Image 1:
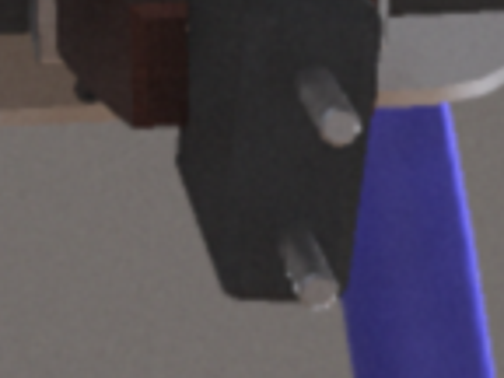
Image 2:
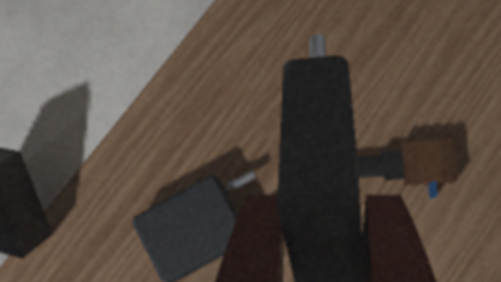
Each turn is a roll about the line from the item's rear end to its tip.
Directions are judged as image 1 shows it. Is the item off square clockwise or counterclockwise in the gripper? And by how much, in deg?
Clockwise, 6 degrees
